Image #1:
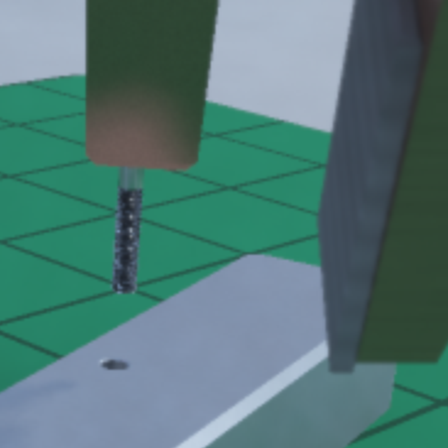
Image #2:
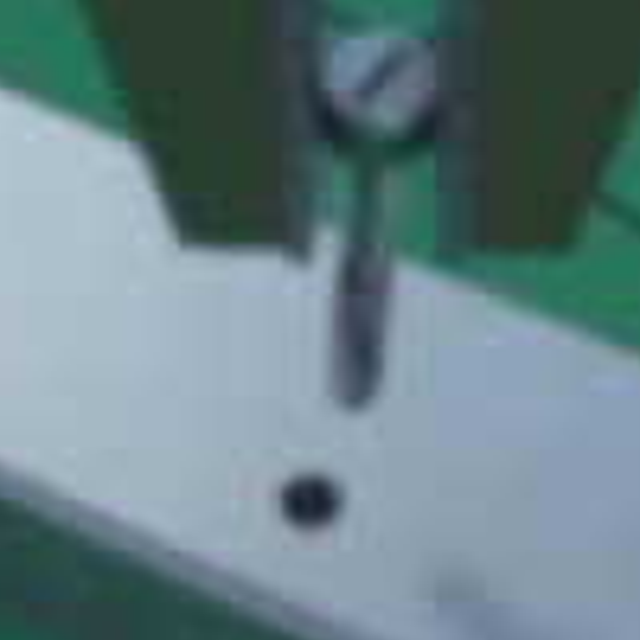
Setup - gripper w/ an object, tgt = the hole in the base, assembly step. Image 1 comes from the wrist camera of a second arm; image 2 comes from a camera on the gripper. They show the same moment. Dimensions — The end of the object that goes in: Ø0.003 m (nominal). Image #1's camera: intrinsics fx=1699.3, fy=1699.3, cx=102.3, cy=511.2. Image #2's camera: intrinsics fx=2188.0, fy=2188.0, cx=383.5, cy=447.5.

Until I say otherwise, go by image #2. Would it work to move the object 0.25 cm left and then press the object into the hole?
Not yet. Tilt the object's upper end 2.8 degrees left, pivoting on its lower end. Then make that move, and slide it straight in.
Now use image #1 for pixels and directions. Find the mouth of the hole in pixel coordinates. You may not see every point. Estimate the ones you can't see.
(114, 364)
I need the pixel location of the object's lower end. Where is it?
(123, 289)
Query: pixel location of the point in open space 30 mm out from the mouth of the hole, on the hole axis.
(130, 118)
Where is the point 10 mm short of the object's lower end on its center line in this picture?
(129, 208)
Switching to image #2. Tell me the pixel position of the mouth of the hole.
(310, 500)
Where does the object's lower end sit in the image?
(353, 389)
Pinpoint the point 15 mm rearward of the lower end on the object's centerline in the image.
(368, 211)
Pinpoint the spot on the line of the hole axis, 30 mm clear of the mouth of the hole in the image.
(299, 154)
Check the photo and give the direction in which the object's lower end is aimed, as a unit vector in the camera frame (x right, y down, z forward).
[-0.06, 0.54, 0.84]
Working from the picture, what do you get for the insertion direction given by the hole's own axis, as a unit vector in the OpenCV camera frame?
[-0.01, 0.54, 0.84]
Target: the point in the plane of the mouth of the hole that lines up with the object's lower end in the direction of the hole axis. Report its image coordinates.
(354, 492)
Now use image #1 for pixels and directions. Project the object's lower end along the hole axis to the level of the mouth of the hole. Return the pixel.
(118, 371)
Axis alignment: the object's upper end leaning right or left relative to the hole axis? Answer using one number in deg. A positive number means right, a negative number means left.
0.0
